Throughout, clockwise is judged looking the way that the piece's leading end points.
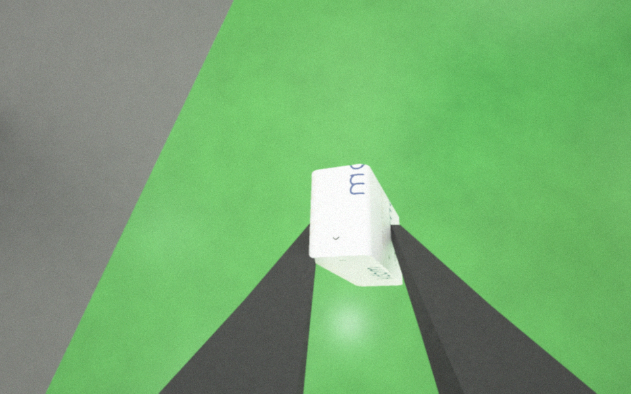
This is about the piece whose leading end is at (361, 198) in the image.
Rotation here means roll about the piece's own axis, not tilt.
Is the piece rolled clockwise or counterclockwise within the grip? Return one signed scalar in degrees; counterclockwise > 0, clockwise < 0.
19
